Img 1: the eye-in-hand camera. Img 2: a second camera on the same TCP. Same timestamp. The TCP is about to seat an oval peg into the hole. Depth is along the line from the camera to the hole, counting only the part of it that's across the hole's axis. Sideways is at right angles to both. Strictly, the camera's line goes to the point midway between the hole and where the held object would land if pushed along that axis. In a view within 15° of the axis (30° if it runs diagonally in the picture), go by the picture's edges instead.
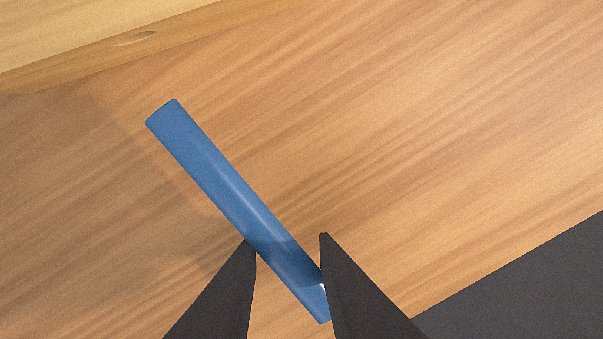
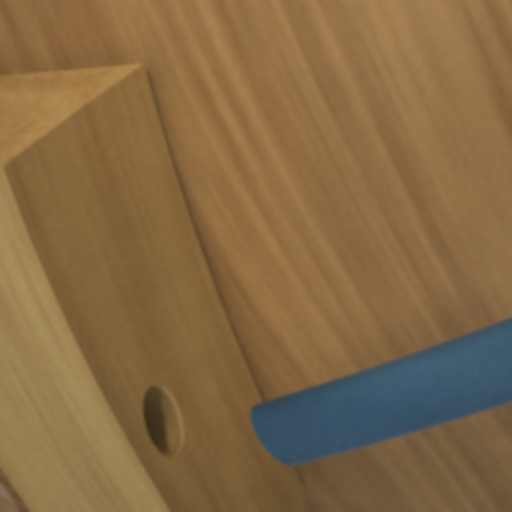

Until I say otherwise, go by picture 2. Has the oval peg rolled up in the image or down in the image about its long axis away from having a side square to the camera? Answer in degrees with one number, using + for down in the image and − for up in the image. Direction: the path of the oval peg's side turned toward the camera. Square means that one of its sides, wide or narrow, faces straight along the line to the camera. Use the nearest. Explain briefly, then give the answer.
Across its tip, its midline runs from (252, 410) to (295, 459)
Square to the camera, that would run from (262, 401) to (286, 468)
So it's rolled about 34° down in the image
Answer: 34
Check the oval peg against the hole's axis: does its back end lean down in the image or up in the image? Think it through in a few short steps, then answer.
Tip at (274, 435)
30 mm back along its center line: (413, 393)
If it were straight, that would be at (440, 442)
The difference has a component of 47.3 px up in the image
At about 6.12 px/mm, that's 47.3 / 6.12 = 7.7 mm
Its back end leans asin(7.7 / 30) = 15° that way, so its tip points down in the image
Answer: up
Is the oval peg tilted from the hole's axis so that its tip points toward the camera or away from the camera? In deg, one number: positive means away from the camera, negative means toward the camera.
15
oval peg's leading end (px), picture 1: (159, 110)
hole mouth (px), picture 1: (132, 38)
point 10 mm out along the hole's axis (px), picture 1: (144, 69)
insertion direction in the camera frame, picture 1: [-0.30, -0.94, -0.18]
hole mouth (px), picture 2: (164, 421)
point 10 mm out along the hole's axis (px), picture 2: (209, 426)
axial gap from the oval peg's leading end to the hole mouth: 23.8 mm
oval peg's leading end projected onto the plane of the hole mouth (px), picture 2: (161, 423)
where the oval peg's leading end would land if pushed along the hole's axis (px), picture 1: (132, 38)
